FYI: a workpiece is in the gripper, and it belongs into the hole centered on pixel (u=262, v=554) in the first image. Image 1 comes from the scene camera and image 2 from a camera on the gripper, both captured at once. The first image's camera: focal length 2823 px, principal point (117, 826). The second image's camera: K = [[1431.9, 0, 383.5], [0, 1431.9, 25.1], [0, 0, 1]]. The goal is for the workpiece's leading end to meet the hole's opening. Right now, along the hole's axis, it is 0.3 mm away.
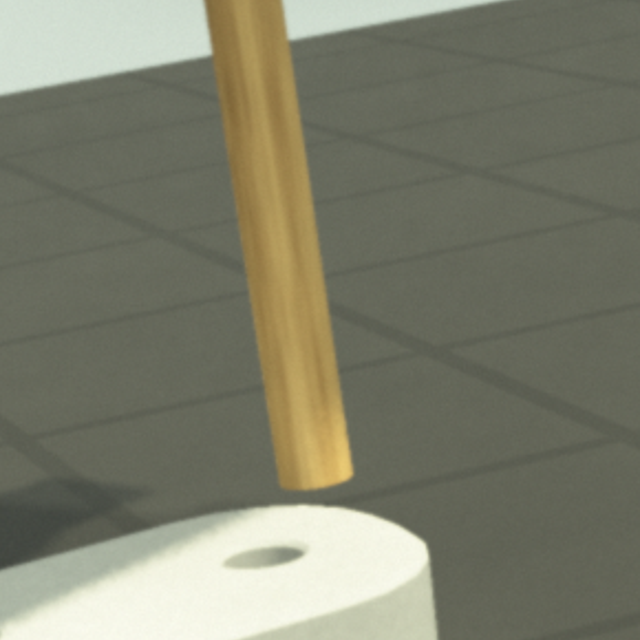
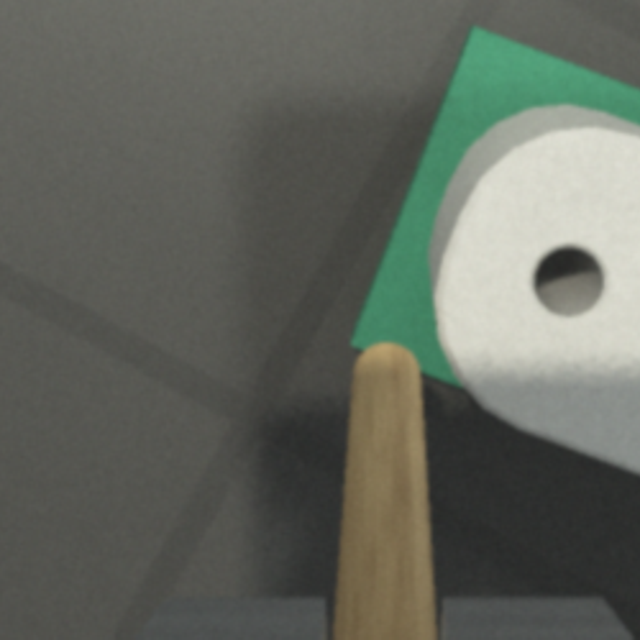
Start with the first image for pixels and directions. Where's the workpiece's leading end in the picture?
(316, 479)
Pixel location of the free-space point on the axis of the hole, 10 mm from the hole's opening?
(245, 418)
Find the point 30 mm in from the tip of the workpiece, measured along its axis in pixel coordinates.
(255, 84)
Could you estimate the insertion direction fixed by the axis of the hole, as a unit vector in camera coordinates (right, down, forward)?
[0.14, 0.92, 0.38]
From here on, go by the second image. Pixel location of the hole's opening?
(569, 283)
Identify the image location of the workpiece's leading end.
(386, 375)
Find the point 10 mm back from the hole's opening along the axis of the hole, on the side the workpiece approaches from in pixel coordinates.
(586, 313)
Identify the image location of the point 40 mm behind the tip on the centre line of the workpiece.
(385, 615)
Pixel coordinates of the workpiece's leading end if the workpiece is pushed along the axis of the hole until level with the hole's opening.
(386, 374)
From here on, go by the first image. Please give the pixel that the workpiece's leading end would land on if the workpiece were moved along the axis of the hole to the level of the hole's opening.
(316, 482)
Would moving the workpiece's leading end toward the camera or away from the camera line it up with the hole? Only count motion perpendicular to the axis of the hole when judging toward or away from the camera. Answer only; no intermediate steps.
toward
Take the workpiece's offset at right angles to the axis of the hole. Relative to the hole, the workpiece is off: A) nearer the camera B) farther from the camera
B
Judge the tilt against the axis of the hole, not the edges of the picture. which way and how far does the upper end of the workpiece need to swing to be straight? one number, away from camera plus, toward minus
-2°
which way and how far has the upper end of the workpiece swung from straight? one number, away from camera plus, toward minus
+2°
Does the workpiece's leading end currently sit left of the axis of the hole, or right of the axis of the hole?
right
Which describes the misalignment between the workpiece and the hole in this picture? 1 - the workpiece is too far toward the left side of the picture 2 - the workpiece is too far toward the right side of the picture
2
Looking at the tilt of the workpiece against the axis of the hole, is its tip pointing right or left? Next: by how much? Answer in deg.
right, 2 degrees
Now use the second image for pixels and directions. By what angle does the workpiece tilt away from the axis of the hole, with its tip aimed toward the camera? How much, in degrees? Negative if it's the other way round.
2
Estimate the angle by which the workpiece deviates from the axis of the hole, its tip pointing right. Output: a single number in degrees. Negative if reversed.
1
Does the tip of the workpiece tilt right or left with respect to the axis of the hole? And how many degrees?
right, 1 degree
